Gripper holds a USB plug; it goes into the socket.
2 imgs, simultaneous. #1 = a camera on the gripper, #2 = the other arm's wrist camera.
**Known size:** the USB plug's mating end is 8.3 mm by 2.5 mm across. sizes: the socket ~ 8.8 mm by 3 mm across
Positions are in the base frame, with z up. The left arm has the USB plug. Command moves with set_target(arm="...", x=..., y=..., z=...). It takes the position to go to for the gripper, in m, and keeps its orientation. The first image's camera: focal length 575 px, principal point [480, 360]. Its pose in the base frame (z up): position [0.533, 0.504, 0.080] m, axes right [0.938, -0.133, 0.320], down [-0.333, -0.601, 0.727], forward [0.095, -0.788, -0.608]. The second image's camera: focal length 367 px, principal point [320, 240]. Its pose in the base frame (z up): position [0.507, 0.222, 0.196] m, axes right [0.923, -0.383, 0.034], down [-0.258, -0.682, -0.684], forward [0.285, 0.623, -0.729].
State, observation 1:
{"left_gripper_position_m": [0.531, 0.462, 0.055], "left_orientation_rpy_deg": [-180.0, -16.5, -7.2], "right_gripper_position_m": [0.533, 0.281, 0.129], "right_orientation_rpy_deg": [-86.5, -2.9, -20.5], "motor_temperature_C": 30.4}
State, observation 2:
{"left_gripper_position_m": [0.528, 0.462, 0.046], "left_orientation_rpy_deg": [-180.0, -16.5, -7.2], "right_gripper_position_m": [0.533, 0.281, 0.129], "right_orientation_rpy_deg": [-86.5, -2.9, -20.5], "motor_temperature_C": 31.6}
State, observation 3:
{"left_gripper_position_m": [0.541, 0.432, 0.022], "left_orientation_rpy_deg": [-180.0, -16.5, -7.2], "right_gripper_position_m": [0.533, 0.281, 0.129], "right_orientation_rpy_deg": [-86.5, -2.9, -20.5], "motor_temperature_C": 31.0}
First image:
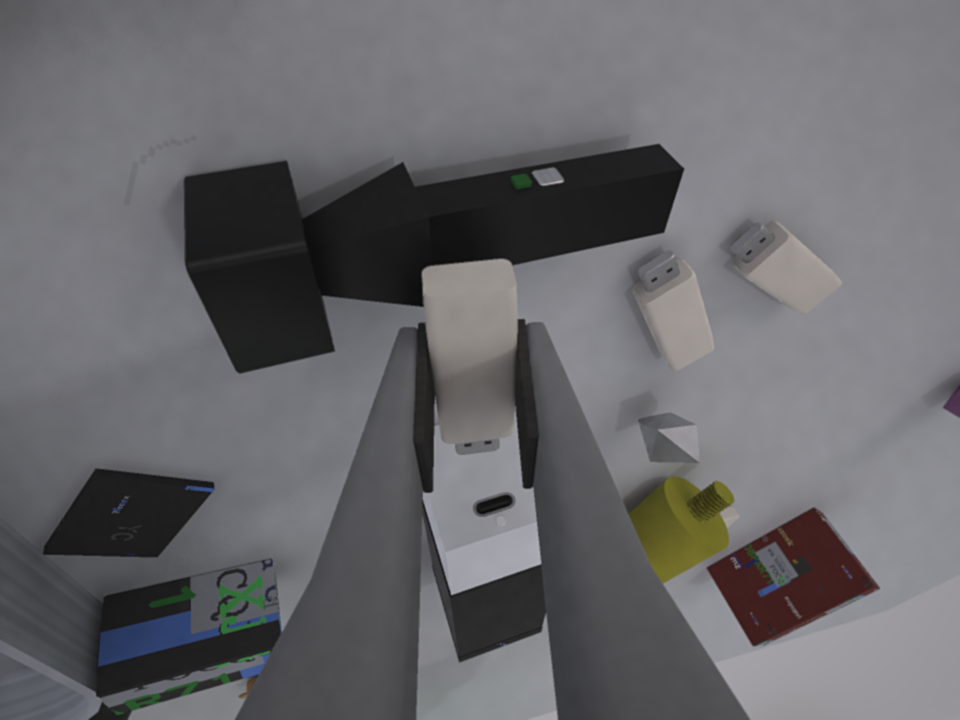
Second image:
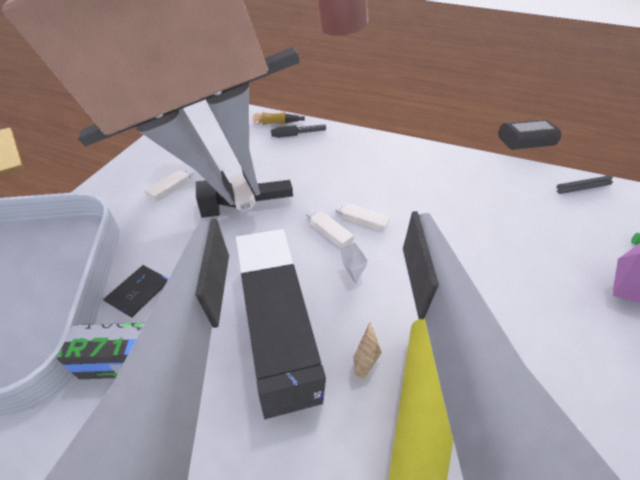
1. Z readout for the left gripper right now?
0.022 m

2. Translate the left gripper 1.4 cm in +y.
set_target(arm="left", x=0.541, y=0.446, z=0.022)
